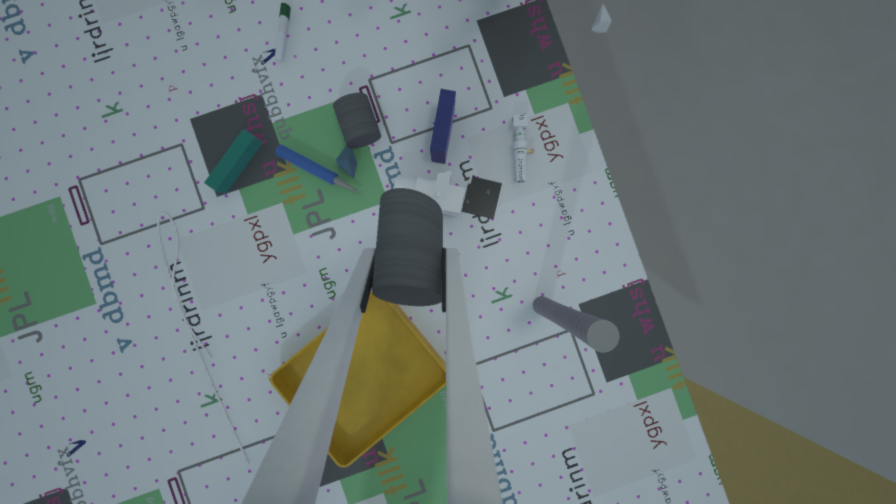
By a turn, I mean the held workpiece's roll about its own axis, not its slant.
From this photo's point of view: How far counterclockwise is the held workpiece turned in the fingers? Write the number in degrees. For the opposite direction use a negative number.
24
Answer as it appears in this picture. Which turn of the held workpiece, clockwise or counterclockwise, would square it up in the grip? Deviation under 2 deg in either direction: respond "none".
Clockwise
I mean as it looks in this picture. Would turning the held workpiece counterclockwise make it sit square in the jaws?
No
